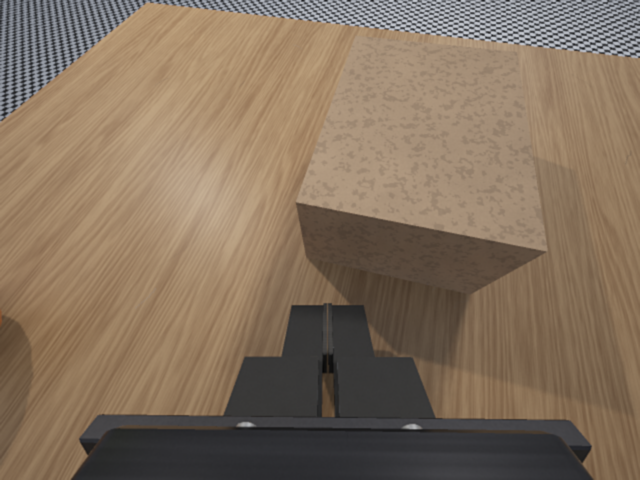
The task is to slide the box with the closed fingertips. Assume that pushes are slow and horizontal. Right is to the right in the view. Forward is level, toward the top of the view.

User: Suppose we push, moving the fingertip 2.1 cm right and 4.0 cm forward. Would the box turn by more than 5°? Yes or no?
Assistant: No

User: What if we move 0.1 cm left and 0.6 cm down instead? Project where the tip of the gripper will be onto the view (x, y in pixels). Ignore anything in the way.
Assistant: (324, 314)
